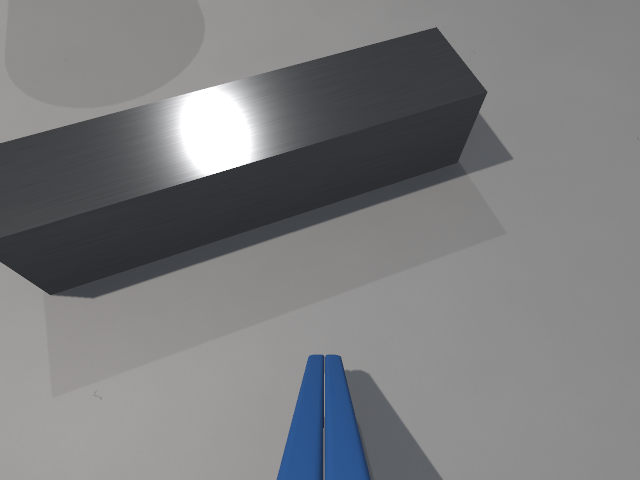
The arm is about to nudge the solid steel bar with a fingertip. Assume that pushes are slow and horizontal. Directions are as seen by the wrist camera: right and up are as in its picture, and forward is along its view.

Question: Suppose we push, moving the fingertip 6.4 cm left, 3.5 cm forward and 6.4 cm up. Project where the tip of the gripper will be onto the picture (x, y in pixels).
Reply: (126, 139)

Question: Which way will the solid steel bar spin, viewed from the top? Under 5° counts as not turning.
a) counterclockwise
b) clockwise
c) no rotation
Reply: b

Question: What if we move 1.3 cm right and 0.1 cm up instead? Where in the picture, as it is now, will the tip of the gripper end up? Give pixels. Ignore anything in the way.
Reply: (380, 366)
